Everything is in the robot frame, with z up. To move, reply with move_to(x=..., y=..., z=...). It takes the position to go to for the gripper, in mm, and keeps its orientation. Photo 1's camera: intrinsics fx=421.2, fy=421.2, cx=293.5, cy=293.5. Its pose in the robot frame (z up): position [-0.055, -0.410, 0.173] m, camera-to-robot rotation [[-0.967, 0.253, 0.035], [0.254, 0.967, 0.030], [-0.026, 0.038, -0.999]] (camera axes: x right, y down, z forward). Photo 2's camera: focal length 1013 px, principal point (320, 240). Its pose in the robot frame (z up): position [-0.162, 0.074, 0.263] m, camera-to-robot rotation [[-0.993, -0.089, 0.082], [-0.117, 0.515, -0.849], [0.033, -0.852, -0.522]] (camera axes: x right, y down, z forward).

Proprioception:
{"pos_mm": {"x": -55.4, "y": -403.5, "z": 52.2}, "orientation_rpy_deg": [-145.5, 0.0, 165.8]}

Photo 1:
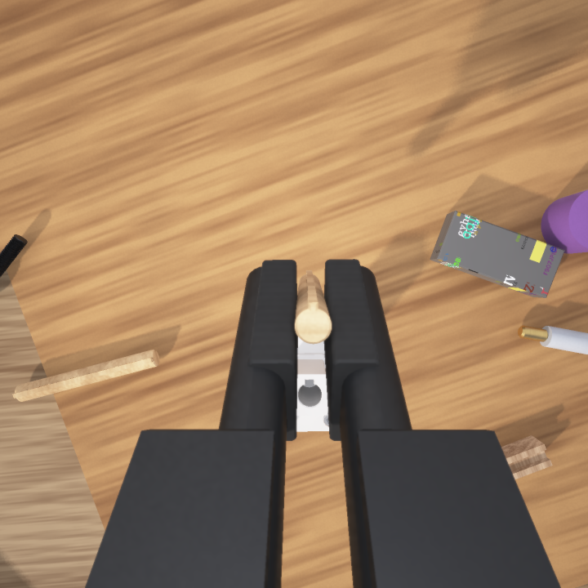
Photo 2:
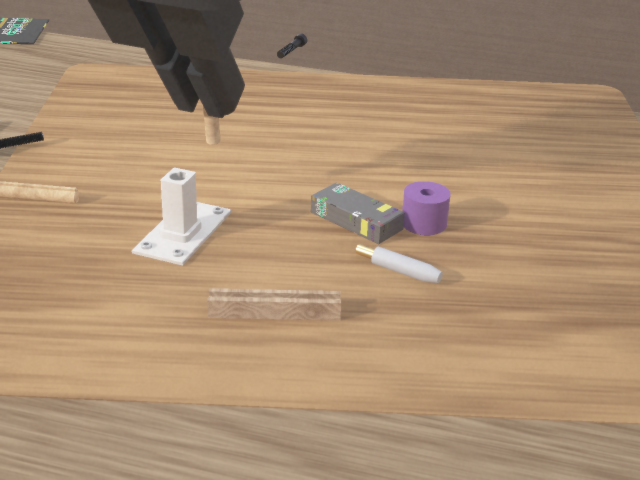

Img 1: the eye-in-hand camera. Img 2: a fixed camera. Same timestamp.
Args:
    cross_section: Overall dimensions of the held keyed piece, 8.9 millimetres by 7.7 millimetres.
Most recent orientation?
[-145.5, 0.0, 165.8]
